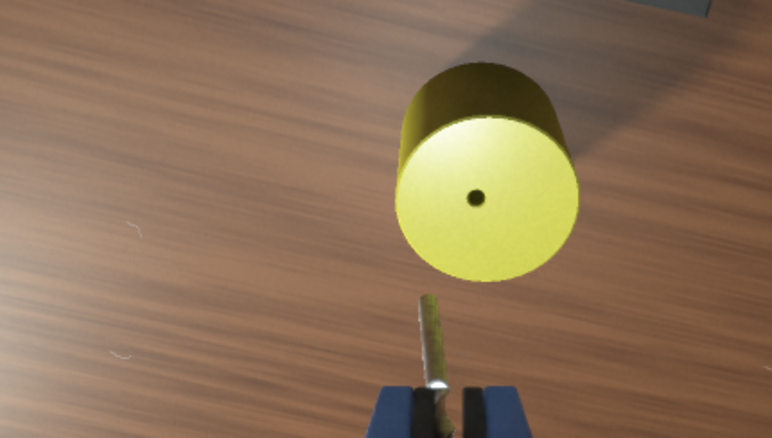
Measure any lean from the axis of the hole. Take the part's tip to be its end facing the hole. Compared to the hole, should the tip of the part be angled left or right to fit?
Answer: Right.
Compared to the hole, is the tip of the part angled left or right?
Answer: Left.
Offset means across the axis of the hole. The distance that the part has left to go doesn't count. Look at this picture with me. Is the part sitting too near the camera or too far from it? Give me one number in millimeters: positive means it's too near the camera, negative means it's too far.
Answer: -1.8 mm
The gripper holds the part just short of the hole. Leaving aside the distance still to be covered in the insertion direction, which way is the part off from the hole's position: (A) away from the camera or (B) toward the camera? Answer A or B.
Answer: A
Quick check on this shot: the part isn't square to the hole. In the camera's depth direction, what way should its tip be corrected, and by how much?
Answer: Toward the camera, 7°
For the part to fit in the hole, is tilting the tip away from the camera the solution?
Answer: No
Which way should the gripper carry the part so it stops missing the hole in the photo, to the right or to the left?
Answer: It should carry it to the right.
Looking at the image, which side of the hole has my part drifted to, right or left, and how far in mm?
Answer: Left, 9.0 mm
